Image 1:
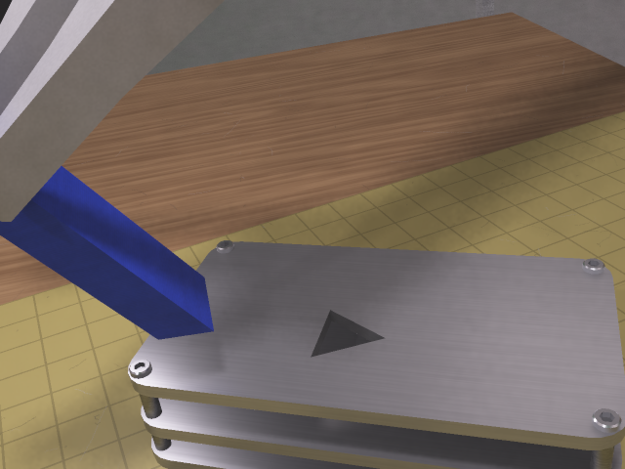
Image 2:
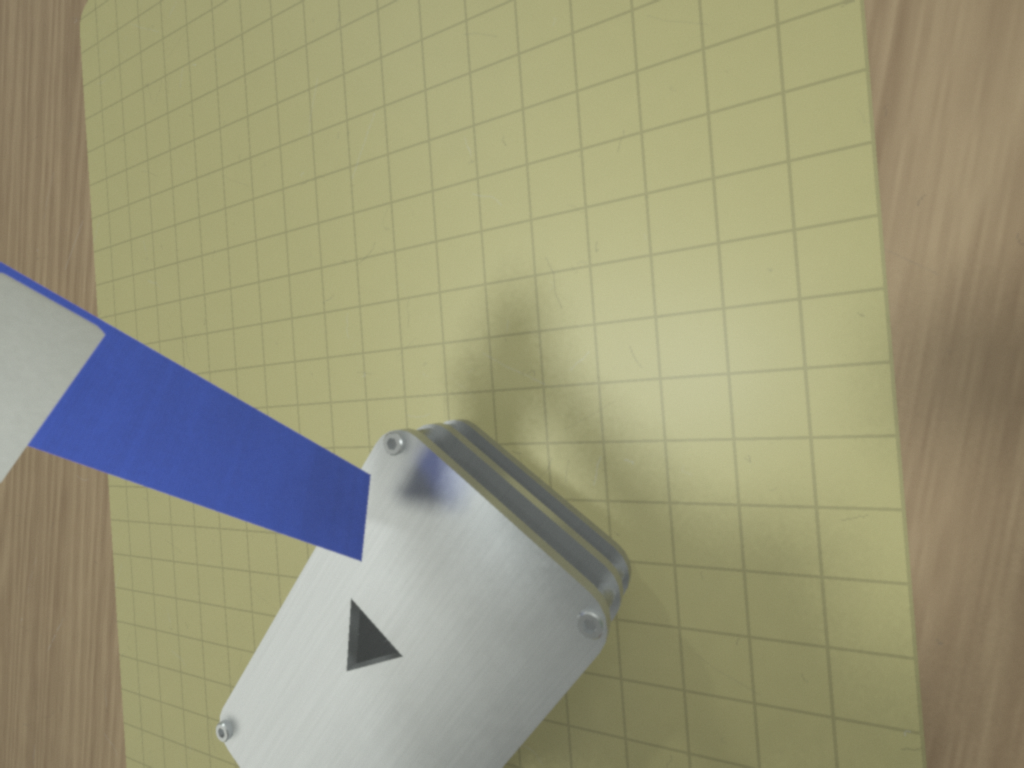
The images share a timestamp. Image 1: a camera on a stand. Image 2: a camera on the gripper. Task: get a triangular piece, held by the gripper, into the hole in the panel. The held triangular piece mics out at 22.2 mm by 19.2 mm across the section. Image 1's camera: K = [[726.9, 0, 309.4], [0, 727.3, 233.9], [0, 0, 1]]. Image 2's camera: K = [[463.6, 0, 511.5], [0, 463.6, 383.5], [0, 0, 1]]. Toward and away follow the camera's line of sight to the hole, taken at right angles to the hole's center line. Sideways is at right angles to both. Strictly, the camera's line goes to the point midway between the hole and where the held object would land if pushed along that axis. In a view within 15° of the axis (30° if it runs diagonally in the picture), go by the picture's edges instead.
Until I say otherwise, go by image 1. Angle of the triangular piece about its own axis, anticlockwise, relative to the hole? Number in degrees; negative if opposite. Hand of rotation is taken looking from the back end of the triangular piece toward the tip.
-35
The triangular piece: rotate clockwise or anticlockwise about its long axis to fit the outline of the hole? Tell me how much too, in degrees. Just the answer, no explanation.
anticlockwise, 35°
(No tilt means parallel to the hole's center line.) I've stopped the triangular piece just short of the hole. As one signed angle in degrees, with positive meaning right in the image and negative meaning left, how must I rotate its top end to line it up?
31°
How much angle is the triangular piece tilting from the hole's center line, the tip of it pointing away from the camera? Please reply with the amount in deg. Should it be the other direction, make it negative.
+12
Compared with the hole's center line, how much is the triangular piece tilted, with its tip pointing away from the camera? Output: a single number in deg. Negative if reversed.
+12
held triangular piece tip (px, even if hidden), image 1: [194, 317]
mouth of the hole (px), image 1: [342, 334]
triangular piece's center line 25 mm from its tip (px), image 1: [131, 272]
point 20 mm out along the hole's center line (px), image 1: [335, 278]
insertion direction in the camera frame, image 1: [0.11, 0.86, 0.50]
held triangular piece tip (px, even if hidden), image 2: [349, 523]
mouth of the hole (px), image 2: [366, 641]
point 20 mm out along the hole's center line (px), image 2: [311, 683]
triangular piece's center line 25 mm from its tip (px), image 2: [269, 488]
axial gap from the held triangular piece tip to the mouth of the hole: 15 mm
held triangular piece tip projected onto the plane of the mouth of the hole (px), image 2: [387, 507]
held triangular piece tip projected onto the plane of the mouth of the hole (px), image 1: [204, 358]
